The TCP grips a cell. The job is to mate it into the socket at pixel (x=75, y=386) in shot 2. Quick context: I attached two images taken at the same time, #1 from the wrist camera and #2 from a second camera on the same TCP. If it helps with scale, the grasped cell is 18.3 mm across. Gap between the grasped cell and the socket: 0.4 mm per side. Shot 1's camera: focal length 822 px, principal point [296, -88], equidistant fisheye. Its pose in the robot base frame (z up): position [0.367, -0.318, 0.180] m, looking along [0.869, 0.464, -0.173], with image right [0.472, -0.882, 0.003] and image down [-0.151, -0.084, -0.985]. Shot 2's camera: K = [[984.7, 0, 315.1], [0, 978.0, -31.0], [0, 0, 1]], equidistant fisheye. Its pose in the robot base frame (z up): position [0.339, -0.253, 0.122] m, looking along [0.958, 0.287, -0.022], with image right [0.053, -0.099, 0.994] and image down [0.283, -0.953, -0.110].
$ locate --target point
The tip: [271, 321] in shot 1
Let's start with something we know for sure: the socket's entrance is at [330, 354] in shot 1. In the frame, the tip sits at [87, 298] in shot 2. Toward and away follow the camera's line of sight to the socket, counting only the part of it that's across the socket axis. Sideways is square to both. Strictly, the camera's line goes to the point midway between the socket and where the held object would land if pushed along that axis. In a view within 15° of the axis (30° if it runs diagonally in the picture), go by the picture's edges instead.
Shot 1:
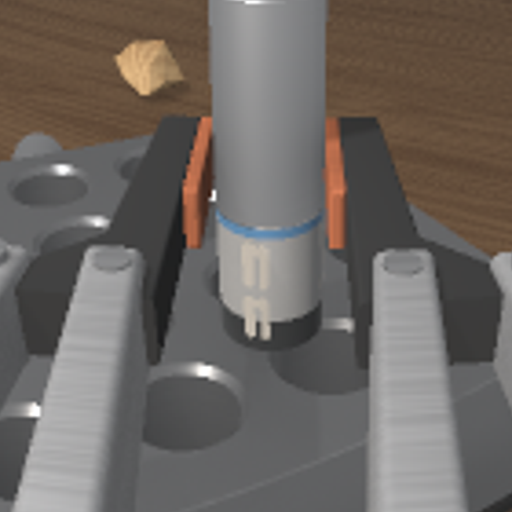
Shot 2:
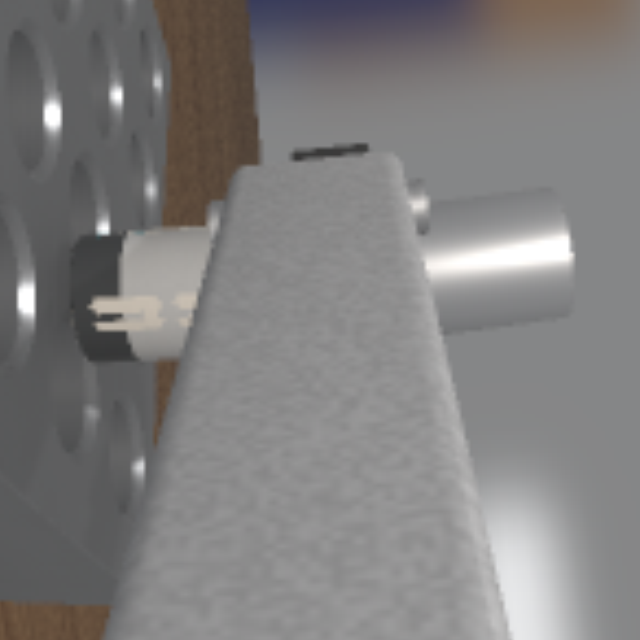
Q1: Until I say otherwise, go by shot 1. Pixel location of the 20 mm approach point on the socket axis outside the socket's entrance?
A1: [333, 266]
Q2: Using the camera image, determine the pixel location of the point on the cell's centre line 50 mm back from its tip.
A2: [268, 73]
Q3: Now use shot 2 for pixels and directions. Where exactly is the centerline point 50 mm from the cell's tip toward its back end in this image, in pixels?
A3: [451, 266]
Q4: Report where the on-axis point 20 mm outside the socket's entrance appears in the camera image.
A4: [218, 380]
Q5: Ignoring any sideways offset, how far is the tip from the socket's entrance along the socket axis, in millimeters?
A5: 3 mm
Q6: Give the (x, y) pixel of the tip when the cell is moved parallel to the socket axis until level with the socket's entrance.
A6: [69, 299]
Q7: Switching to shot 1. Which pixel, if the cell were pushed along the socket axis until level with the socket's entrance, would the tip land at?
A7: [272, 332]
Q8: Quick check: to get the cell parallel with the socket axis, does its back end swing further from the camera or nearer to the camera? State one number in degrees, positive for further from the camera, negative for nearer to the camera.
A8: 0
